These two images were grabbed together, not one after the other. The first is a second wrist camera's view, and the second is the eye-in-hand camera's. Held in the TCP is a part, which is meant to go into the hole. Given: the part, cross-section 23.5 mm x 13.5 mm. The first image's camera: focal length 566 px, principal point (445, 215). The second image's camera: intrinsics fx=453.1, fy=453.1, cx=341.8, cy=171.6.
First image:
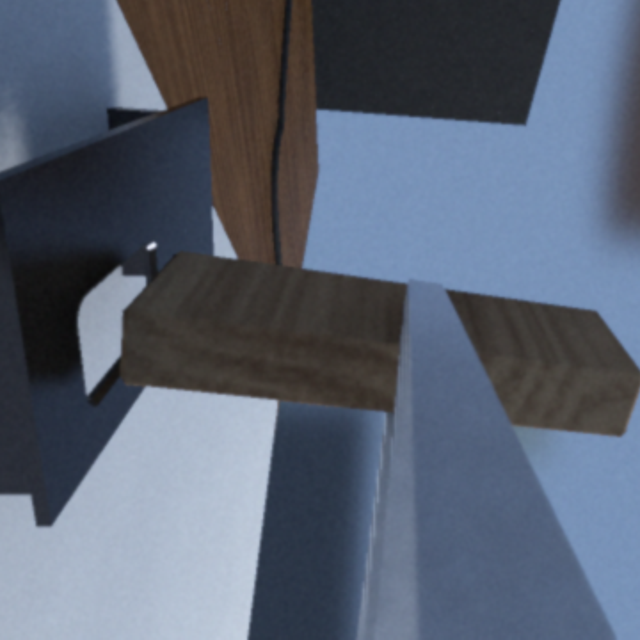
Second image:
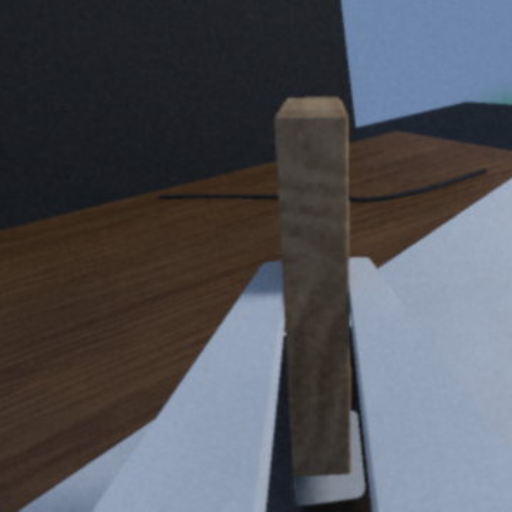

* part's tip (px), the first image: (148, 310)
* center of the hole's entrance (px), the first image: (126, 315)
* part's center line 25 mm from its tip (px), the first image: (297, 329)
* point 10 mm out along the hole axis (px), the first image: (187, 317)
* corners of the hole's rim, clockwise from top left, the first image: (80, 308), (153, 241), (159, 320), (92, 407)
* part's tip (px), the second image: (321, 437)
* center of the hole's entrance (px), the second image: (328, 448)
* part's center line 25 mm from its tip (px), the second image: (319, 353)
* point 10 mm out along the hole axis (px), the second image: (322, 416)
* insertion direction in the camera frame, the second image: [0.12, 0.95, 0.28]
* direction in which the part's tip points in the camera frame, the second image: [0.01, 0.96, 0.27]
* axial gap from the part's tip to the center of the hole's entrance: 3.7 mm
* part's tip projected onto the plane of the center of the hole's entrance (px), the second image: (323, 448)
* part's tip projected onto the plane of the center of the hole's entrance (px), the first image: (125, 309)
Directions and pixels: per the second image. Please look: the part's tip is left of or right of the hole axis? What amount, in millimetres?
1.1 mm left
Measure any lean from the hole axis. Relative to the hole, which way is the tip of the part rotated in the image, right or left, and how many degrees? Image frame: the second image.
Left, 6 degrees
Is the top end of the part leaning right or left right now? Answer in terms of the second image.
Right
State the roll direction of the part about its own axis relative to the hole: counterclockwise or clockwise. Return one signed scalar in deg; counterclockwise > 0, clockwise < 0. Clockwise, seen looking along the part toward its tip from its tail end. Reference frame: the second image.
0
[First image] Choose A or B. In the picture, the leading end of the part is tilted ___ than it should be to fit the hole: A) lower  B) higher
B
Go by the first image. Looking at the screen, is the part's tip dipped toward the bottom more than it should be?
No
